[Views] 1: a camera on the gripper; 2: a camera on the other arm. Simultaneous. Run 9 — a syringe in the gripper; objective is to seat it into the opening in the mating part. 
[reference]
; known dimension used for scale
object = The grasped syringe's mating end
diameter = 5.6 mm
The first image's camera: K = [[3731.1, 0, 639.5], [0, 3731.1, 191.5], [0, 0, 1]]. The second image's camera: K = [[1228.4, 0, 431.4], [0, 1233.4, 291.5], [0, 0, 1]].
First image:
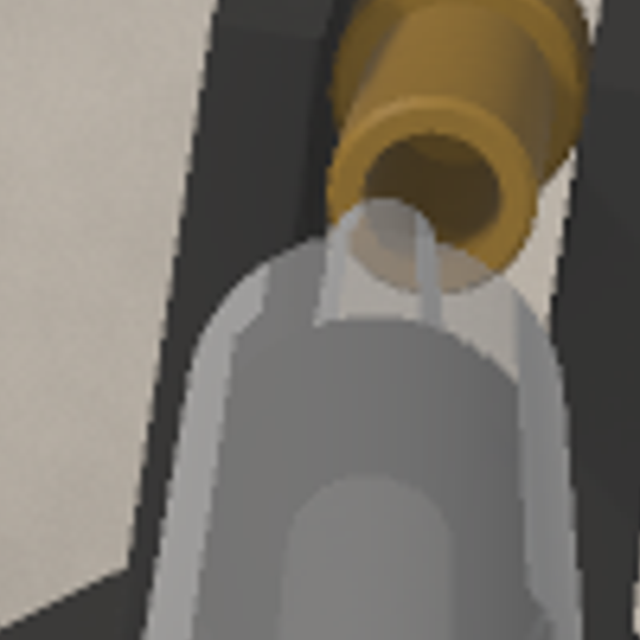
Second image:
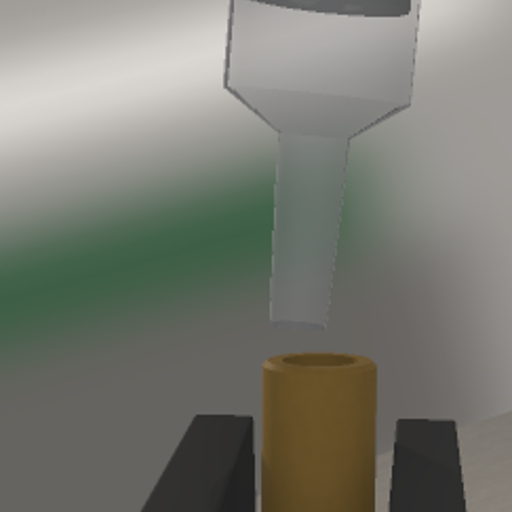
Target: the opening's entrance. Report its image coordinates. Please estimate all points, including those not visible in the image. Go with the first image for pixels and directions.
(431, 199)

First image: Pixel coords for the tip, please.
(383, 248)

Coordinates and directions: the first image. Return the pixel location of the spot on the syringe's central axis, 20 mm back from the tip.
(374, 431)

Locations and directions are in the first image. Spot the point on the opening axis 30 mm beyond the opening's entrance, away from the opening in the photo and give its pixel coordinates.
(366, 461)

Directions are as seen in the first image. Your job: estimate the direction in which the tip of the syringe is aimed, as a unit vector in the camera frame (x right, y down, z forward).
[-0.05, -0.33, 0.94]

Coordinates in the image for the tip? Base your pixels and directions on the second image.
(297, 325)

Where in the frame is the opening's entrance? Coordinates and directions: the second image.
(320, 360)

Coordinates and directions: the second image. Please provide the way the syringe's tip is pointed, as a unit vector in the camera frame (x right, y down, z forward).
[-0.10, 0.99, 0.11]

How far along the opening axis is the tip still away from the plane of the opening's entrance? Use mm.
3 mm

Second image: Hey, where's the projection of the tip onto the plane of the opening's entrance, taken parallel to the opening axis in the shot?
(297, 362)

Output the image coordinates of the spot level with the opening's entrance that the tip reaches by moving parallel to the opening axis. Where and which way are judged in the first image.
(389, 226)

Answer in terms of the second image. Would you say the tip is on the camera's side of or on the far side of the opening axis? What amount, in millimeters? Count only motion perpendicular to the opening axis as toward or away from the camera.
1 mm to the camera's side

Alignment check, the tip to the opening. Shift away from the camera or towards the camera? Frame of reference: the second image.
Away

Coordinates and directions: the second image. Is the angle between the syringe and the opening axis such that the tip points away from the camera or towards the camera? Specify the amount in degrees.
1° away

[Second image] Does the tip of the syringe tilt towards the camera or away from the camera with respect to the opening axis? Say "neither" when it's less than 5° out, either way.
neither

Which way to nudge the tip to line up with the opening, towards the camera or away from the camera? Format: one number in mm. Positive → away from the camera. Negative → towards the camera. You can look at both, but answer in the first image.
-2

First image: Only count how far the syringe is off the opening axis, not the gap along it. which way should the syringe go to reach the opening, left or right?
right
